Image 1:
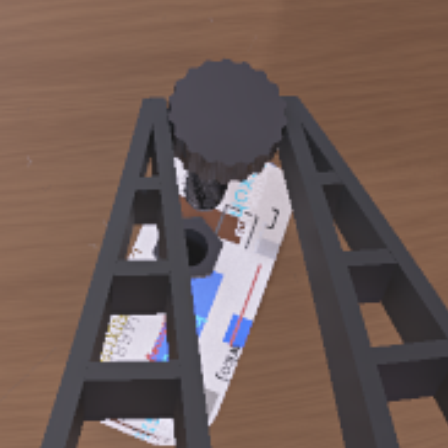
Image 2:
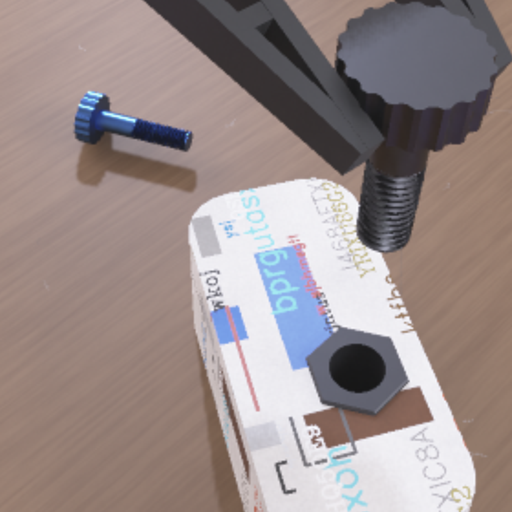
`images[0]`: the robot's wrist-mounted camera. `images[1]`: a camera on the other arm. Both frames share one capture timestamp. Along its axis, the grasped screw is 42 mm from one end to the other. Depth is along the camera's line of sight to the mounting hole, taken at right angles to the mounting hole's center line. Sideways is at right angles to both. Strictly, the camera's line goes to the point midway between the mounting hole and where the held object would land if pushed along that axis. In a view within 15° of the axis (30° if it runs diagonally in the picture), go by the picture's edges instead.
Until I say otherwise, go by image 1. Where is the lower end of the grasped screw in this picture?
(203, 193)
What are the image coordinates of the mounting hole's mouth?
(188, 247)
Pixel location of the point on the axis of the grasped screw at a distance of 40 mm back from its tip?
(226, 115)
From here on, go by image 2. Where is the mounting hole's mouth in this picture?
(357, 367)
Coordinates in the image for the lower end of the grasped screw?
(382, 231)
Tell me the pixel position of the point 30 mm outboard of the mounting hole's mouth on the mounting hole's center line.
(368, 274)
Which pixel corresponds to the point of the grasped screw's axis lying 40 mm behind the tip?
(415, 62)
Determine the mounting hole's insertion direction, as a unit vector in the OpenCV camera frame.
[-0.03, 0.73, 0.68]
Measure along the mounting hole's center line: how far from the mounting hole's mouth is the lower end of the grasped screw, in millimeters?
41.9 mm
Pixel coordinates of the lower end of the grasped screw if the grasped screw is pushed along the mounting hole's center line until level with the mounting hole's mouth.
(365, 367)
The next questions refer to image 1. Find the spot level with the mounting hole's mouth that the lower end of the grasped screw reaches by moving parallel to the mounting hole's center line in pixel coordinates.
(183, 244)
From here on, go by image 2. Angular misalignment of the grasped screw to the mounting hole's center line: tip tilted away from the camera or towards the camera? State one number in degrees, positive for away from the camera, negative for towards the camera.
1
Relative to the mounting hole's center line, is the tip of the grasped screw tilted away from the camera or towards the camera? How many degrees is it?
away, 1°
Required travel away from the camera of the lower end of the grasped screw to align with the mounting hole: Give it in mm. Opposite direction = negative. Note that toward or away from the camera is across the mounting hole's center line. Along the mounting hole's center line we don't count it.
-0.4
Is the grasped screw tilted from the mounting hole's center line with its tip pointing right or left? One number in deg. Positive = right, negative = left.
-2
